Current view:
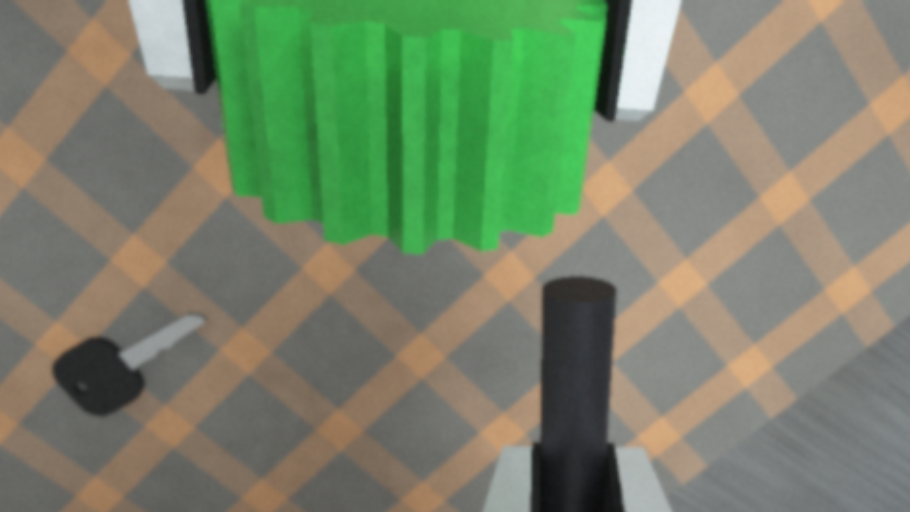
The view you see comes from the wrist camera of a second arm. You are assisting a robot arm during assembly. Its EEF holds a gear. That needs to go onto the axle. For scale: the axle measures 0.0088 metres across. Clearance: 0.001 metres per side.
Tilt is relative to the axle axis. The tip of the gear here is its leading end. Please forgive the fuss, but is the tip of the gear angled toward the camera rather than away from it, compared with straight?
No
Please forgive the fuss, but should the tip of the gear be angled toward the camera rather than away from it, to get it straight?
Yes
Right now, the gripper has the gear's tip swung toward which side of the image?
Left
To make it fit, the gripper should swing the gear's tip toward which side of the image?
Right
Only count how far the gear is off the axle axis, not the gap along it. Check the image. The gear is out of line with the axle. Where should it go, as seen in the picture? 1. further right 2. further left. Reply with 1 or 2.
1
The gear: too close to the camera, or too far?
Too far
